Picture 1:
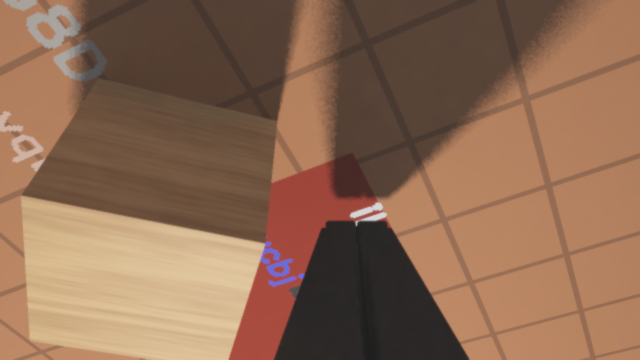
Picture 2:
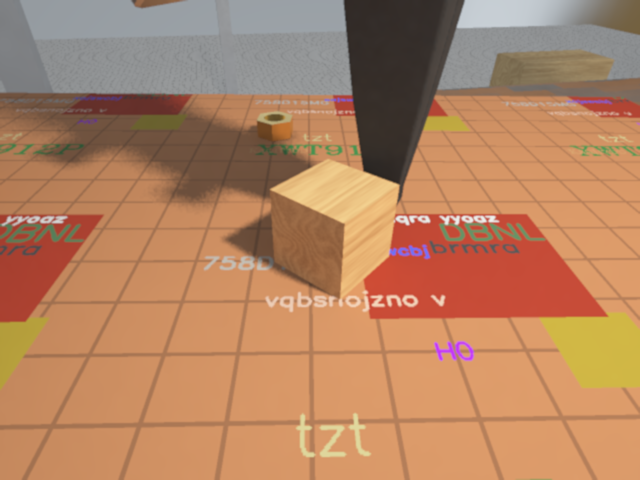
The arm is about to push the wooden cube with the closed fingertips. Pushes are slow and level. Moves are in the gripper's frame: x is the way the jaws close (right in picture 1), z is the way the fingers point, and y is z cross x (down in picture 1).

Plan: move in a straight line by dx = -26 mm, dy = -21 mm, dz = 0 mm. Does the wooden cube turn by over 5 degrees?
Yes
